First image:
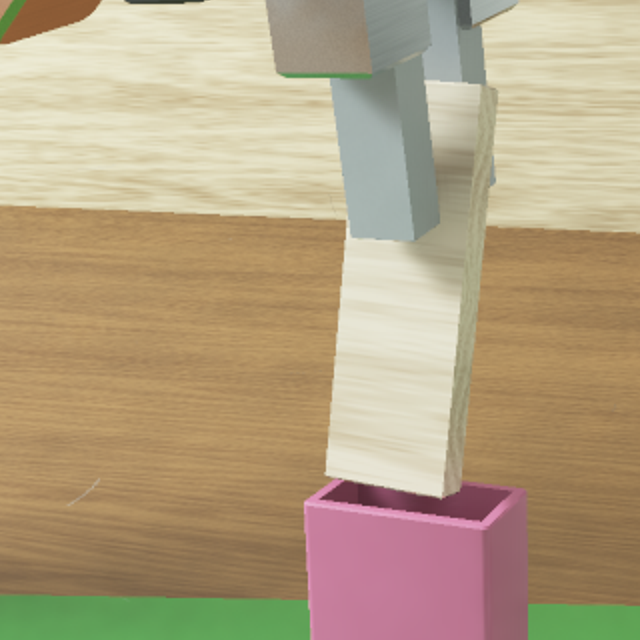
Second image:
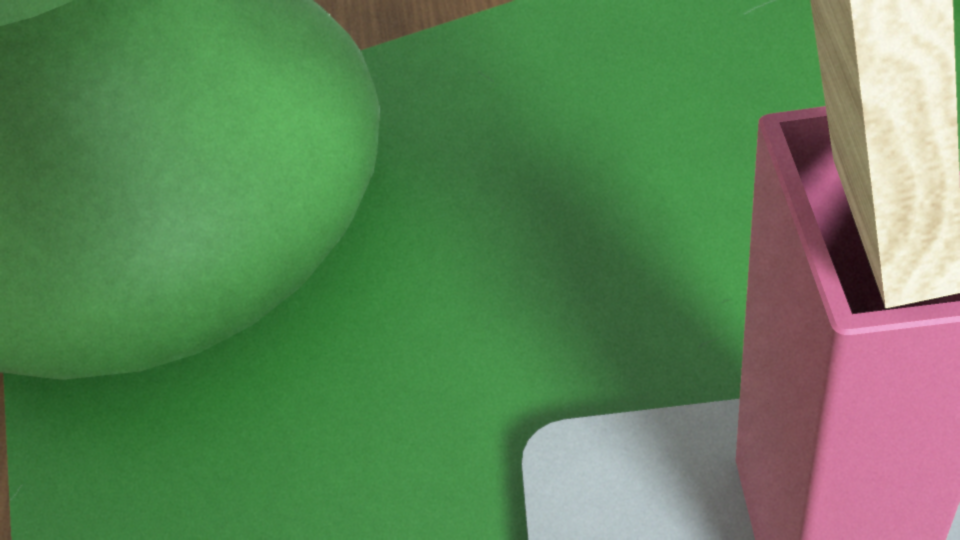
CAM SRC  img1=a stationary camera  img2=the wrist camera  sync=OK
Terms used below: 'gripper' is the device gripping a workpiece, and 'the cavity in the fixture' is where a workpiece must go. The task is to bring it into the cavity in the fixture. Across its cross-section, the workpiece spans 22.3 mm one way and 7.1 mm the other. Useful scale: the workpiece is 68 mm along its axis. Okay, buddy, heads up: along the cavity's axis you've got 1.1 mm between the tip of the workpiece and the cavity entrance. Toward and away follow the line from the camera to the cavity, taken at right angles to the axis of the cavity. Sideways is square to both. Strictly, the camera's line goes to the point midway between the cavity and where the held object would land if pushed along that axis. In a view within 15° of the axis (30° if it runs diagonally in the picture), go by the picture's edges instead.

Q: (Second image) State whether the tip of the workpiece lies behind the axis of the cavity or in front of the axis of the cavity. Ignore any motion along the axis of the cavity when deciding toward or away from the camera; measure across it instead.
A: in front

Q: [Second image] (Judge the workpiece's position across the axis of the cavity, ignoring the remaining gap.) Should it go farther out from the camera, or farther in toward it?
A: Farther out from the camera, 4 mm.

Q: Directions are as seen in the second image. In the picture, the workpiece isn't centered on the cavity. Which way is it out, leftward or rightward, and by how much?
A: Rightward, 2 mm

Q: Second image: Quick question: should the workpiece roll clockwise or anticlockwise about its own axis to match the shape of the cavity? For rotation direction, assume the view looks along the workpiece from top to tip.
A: anticlockwise

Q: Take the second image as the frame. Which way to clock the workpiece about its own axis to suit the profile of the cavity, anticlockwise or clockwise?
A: anticlockwise

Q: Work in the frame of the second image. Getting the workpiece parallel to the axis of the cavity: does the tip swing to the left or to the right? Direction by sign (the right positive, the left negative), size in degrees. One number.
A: -11

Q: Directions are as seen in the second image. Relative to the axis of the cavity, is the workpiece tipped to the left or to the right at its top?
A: left
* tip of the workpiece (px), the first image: [392, 485]
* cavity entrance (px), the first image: [416, 495]
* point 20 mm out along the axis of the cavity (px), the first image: [412, 382]
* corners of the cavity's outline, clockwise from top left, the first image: [318, 499], [356, 471], [513, 491], [481, 521]
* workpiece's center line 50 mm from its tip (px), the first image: [419, 191]
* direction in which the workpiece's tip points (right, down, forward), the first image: [-0.10, 0.99, 0.11]
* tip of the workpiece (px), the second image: [893, 223]
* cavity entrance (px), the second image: [881, 200]
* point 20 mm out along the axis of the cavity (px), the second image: [910, 44]
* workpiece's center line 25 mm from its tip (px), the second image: [873, 22]
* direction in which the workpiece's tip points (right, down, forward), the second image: [0.33, 0.67, 0.67]
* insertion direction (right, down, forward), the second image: [0.14, 0.68, 0.72]
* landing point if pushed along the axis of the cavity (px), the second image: [892, 231]
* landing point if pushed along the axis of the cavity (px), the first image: [392, 491]
